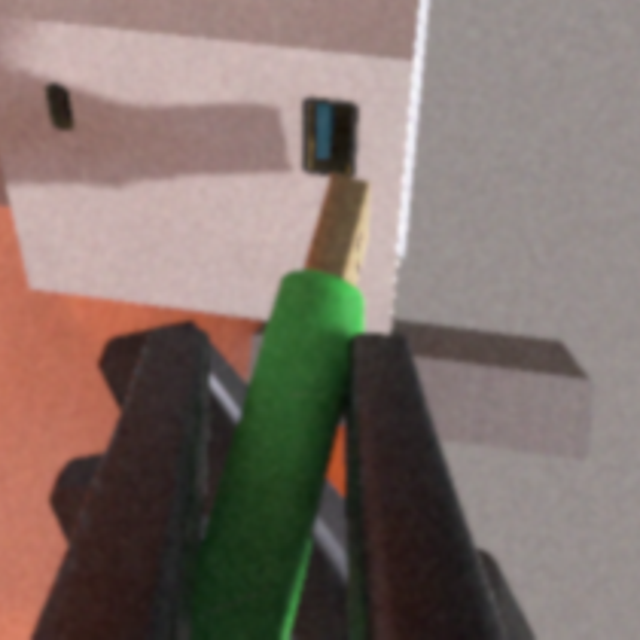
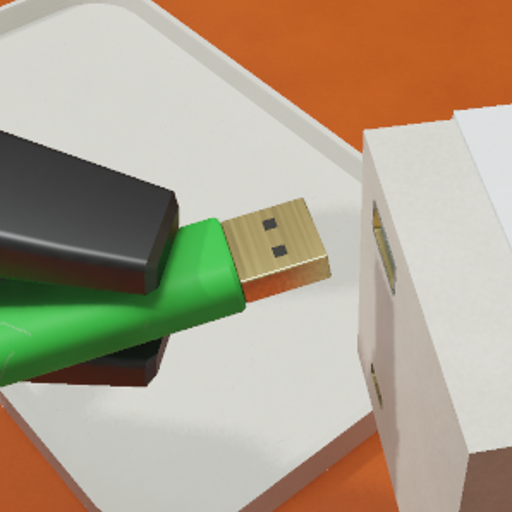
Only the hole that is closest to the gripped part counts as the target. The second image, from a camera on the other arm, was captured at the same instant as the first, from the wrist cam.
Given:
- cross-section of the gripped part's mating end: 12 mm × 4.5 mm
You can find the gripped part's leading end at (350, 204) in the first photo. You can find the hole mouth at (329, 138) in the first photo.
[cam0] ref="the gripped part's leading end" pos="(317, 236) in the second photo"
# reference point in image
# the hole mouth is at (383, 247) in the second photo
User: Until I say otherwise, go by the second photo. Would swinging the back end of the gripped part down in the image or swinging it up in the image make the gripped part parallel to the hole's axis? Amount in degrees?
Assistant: Up, 9°
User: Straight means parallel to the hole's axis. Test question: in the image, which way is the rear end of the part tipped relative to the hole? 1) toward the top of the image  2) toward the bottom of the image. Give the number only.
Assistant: 2
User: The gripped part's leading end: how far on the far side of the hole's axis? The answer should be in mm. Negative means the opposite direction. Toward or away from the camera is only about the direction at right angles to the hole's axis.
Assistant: -2
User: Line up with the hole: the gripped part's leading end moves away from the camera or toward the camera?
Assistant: Away
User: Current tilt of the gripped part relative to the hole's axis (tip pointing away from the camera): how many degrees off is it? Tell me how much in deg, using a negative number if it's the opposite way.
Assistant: -1
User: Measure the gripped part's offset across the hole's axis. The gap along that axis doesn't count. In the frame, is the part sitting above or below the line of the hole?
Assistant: Above
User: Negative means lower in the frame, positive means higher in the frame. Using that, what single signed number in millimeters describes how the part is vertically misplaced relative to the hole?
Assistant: +3 mm
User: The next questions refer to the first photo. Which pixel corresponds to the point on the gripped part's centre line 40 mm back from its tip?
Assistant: (246, 582)
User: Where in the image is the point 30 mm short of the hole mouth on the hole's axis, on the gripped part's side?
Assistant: (292, 373)
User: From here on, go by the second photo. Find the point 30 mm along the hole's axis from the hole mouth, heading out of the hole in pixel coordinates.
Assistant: (166, 277)
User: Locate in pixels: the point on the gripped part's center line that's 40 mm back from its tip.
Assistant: (26, 325)
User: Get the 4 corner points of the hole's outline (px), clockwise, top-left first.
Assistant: (374, 202), (395, 267), (393, 292), (373, 228)
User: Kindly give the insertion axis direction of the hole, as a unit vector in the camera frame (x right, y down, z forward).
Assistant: [0.98, -0.14, 0.15]
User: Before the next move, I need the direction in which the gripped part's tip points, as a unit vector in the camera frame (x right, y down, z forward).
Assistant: [0.95, -0.30, 0.12]
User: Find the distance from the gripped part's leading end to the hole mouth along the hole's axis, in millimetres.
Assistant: 9 mm
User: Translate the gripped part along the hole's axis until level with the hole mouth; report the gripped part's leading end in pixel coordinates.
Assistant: (384, 227)
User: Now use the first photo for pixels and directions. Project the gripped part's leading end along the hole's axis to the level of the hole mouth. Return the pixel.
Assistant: (359, 139)
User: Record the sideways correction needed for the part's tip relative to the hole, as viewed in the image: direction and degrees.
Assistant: Left, 7°
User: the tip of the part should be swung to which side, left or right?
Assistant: left
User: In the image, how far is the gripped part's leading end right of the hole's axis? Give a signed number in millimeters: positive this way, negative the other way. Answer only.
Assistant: +3
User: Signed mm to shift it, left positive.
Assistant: 3 mm
